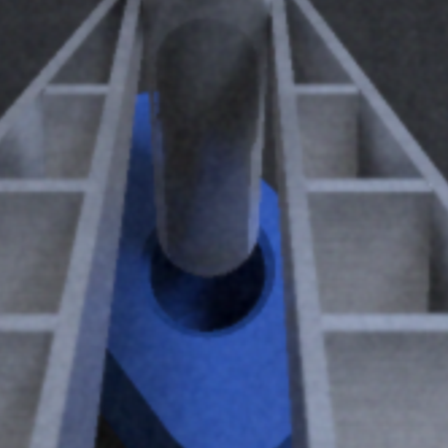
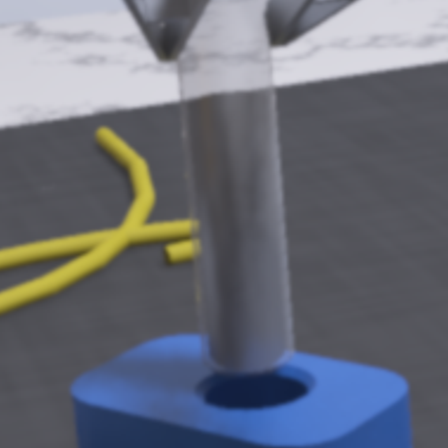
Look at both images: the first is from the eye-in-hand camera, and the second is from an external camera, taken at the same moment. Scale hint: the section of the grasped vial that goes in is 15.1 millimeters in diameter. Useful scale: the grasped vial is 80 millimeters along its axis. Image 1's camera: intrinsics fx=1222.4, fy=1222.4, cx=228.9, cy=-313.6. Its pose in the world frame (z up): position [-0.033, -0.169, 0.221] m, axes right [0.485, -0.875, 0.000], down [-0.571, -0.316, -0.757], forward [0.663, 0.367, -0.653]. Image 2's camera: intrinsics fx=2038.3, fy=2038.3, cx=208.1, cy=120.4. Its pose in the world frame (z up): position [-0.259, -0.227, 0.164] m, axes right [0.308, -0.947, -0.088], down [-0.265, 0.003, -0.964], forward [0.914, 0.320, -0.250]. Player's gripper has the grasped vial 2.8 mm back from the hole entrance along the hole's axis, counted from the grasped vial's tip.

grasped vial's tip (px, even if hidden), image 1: (207, 227)

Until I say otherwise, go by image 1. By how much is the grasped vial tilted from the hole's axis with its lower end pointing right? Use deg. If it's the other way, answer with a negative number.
0

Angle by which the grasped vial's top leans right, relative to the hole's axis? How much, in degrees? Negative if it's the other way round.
0

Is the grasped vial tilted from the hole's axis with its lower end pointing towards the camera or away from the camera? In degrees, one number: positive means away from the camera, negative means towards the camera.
0
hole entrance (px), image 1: (207, 266)
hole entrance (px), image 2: (255, 386)

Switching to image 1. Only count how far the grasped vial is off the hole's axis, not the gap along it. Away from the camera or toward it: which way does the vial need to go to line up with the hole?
toward
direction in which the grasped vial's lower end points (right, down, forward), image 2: [0.08, 0.97, 0.25]
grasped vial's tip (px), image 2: (248, 360)
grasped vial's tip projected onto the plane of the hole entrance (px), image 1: (208, 236)
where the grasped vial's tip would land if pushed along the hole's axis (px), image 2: (249, 376)
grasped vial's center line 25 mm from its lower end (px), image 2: (236, 216)
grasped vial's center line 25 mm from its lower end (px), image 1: (207, 141)
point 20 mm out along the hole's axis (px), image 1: (205, 201)

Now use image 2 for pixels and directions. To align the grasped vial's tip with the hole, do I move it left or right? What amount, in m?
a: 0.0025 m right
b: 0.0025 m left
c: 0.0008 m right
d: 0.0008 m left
c
